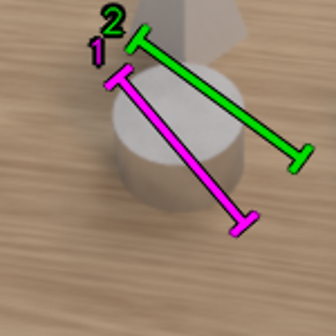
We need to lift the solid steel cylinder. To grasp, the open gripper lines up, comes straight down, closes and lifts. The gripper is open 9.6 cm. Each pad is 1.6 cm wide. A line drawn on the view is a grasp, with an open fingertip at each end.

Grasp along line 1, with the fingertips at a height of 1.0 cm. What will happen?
It's held firmly, and lifts cleanly.
